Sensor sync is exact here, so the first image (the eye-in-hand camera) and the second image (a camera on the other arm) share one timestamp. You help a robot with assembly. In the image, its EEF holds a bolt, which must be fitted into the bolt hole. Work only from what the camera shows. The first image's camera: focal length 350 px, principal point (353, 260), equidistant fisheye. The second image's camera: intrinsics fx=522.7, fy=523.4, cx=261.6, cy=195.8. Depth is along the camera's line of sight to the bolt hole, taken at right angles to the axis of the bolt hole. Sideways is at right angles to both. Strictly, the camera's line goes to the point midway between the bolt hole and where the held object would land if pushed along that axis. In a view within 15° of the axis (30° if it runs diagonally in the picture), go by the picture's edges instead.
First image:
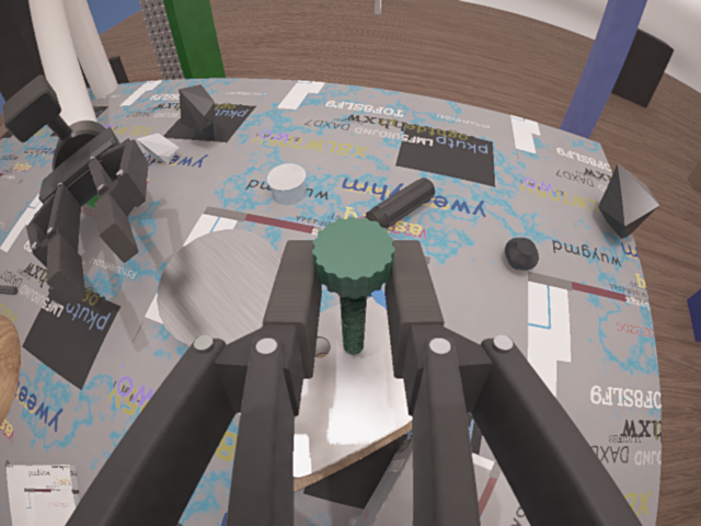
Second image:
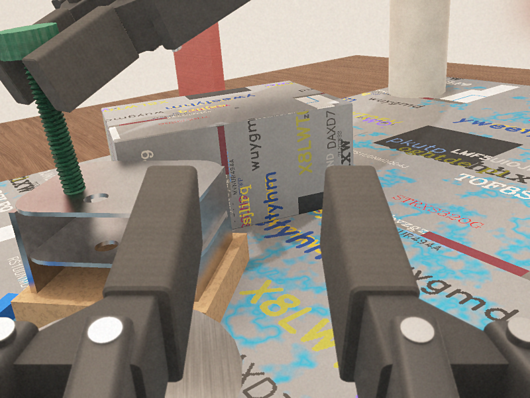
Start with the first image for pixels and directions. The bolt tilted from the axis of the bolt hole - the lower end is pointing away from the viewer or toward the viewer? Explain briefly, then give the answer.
Lower end at (353, 345)
50 mm back along its center line: (353, 283)
If it were straight, that would be at (353, 293)
The difference has a component of 9.9 px away from the viewer
At about 2.64 px/mm, that's 9.9 / 2.64 = 3.8 mm
Its upper end leans asin(3.8 / 50) = 4° that way, so its lower end points toward the viewer
Answer: Toward

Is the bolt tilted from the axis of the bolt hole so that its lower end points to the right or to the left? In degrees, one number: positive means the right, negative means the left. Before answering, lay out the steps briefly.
Lower end at (353, 345)
50 mm back along its center line: (353, 283)
If it were straight, that would be at (353, 293)
The difference has a component of 1.2 px to the right
At about 3.01 px/mm, that's 1.2 / 3.01 = 0.4 mm
Its upper end leans asin(0.4 / 50) = 0° that way
Answer: 0

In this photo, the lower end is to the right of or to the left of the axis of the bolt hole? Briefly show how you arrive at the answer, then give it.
Lower end at (353, 345), bolt hole at (319, 347)
Gap along the axis ≈ 0.5 mm
Pushed straight in, it lands at (353, 345)
Its miss has a component of 34.1 px to the right
Scale that way ≈ 2.19 px/mm
Offset = 34.1 / 2.19 = 15.6 mm
Answer: Right
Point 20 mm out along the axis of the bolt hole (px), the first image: (315, 330)
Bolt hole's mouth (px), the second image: (96, 197)
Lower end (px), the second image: (75, 190)
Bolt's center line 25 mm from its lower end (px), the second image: (58, 137)
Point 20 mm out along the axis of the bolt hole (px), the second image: (86, 153)
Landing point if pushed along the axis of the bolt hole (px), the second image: (75, 191)

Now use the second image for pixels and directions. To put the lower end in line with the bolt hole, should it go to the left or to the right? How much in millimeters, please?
7.8 mm right
